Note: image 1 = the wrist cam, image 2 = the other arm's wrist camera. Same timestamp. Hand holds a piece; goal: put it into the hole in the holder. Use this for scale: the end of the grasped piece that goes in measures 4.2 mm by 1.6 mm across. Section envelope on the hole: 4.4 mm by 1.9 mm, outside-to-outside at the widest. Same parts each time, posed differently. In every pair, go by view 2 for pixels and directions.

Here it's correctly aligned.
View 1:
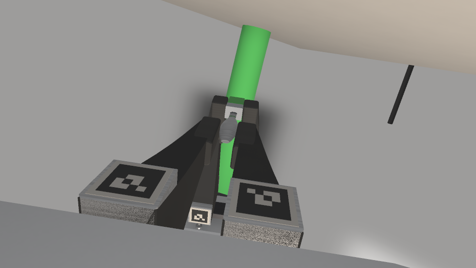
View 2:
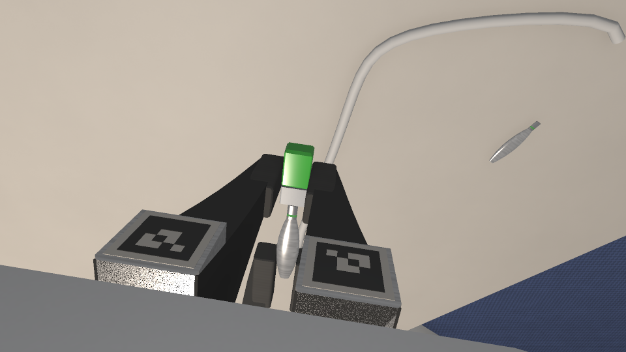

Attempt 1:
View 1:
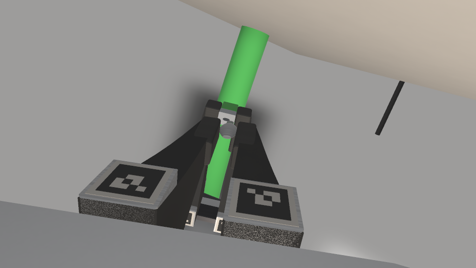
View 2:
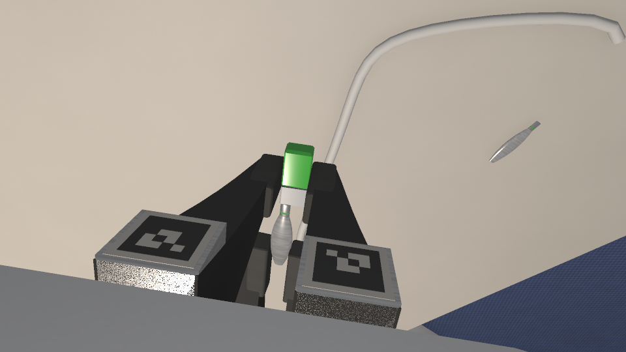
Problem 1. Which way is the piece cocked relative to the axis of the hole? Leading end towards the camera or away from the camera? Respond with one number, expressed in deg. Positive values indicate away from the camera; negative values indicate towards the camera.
-10
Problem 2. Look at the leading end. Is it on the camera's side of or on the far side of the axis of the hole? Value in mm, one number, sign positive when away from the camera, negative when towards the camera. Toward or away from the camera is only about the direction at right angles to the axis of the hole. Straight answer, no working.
0.2
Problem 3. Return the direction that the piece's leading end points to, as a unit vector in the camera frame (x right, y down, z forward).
[0.13, -0.75, -0.65]

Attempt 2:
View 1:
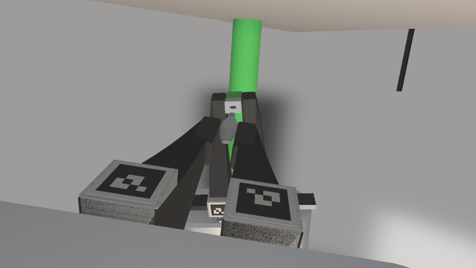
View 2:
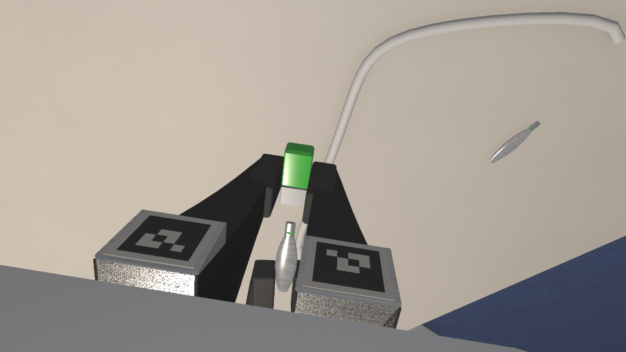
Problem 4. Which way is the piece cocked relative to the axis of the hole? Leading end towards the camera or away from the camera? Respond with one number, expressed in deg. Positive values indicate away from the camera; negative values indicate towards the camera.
0
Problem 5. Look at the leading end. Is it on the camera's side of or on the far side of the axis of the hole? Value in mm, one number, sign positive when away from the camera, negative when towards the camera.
0.0
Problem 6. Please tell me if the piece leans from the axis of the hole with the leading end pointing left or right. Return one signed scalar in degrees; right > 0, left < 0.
0
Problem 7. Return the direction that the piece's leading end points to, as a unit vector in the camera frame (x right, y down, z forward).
[0.12, -0.85, -0.51]

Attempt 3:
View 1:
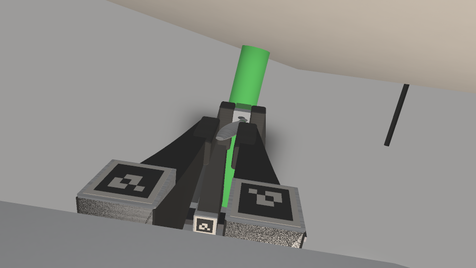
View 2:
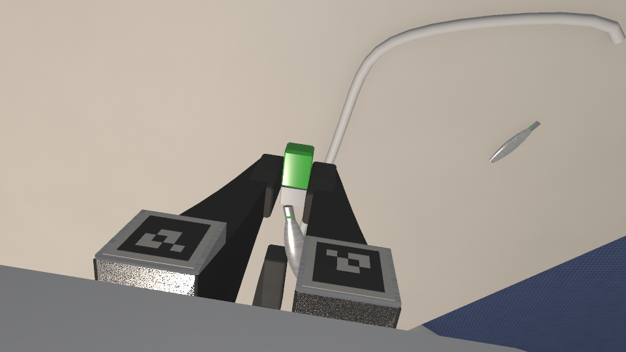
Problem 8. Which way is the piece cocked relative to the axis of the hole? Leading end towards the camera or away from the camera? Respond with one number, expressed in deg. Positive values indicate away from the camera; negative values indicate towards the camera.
1
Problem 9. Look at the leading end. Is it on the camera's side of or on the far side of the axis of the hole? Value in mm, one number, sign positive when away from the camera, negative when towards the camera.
0.2
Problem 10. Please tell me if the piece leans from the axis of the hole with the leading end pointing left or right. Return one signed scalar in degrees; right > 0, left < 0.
-15
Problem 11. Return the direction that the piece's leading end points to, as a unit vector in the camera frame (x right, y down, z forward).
[-0.13, -0.87, -0.48]
